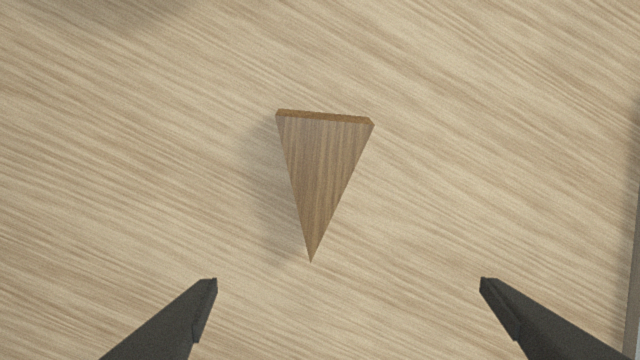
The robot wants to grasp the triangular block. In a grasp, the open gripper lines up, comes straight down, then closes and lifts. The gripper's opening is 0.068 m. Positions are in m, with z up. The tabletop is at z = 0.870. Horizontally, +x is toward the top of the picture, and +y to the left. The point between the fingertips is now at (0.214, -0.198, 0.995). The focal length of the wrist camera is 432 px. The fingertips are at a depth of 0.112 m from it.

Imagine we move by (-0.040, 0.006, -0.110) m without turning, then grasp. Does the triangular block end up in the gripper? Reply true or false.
true

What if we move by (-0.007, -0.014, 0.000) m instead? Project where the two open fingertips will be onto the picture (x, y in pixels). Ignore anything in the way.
(271, 309) and (527, 308)
